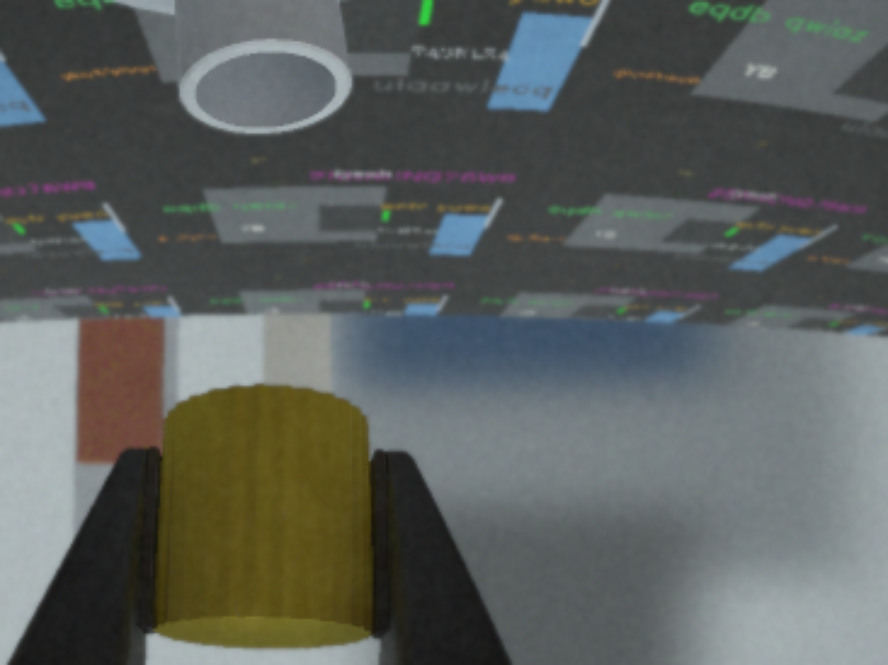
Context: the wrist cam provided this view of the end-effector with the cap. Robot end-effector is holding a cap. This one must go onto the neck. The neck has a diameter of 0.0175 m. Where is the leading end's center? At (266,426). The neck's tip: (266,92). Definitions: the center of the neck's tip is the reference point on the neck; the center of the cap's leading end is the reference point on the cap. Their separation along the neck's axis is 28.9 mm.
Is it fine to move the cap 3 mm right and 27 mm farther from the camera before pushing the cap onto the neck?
No. That move goes the wrong way. Swing the cap's back end 4 degrees right and 11 degrees farther from the camera, pivoting on its leading end. Move the cap 3 mm right and 27 mm closer to the camera. Then slide it straight on.
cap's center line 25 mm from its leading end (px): (262,633)
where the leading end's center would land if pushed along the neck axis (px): (251,208)
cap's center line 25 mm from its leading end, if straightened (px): (277,635)
